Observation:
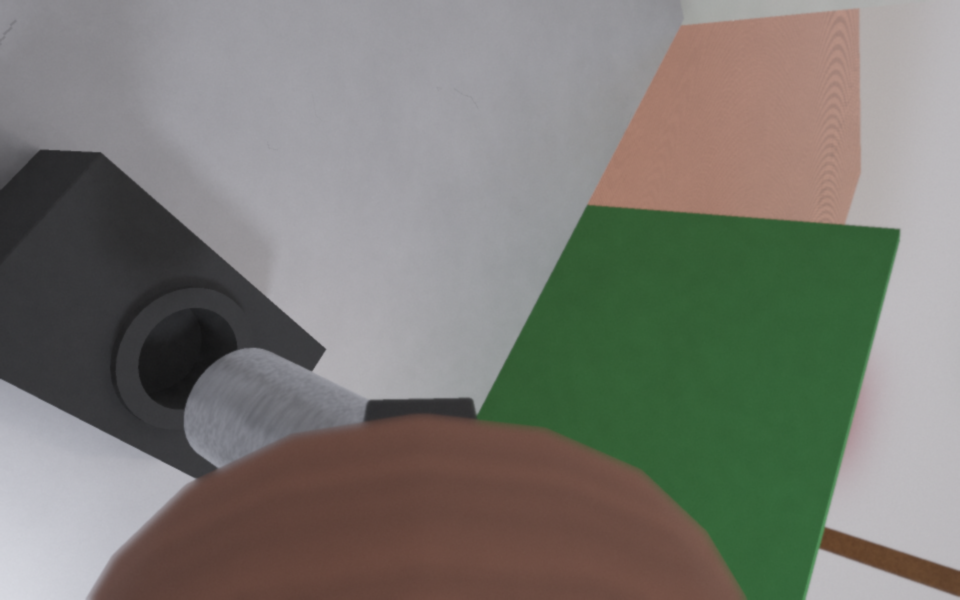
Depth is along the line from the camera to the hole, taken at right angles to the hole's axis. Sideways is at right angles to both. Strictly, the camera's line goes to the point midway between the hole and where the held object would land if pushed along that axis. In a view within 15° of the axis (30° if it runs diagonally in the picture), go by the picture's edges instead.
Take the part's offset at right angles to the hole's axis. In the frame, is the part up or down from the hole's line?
It's down from the line in the frame.
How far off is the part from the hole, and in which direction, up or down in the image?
7 mm down
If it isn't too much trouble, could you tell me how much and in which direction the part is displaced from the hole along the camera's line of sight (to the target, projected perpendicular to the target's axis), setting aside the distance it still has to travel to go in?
9 mm toward the camera
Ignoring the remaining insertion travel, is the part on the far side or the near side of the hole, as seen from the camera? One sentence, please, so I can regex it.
It is on the near side.
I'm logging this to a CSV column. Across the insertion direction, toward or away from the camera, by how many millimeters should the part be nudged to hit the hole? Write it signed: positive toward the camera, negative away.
-9
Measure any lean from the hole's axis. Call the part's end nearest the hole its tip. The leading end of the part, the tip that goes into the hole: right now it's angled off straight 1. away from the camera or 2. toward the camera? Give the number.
2
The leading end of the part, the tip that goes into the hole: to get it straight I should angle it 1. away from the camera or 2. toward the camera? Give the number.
1
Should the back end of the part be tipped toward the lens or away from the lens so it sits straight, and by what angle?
Toward the lens, 2.4°
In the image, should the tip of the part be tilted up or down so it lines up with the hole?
down
